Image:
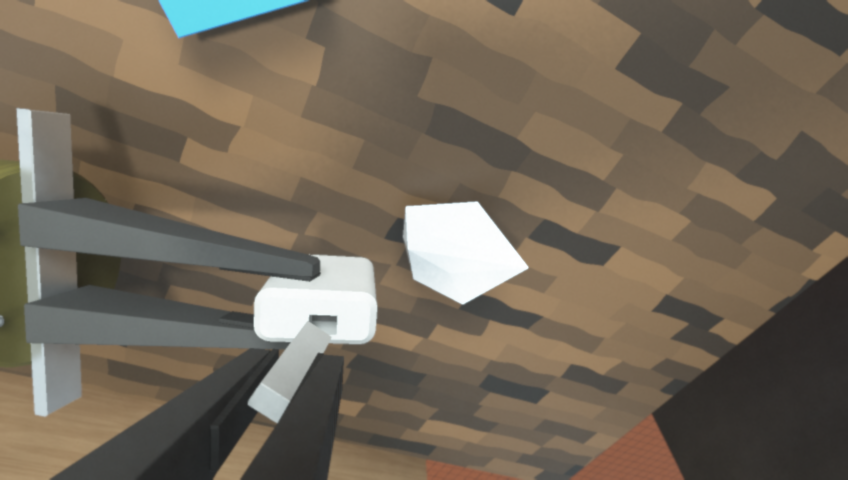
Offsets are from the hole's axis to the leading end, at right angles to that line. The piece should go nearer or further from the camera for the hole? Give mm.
Further, 4 mm.

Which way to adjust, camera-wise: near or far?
Far.

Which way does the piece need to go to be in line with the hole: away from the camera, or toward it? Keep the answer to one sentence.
It needs to go away from the camera.

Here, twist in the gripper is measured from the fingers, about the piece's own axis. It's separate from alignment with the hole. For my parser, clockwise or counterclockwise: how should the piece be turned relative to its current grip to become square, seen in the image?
counterclockwise

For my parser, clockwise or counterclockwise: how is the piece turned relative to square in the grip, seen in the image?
clockwise

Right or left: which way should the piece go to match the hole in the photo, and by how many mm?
Right, 2 mm

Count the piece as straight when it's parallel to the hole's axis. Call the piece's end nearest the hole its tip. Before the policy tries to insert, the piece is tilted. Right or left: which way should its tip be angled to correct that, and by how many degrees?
Left, 8 degrees

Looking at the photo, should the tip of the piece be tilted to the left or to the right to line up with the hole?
To the left.

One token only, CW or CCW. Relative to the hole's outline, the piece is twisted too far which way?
CW
